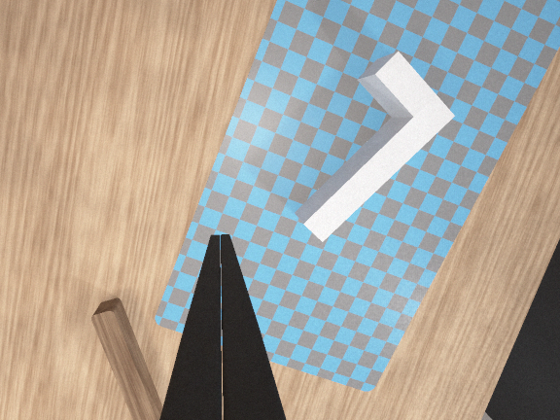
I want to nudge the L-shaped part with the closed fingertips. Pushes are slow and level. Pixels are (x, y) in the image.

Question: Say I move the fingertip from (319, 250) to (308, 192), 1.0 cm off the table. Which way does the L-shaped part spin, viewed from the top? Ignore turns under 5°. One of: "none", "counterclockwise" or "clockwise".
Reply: clockwise

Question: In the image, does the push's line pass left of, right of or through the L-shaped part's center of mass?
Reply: Left of it

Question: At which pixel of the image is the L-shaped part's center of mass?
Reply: (374, 149)

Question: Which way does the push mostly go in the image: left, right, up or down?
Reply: up
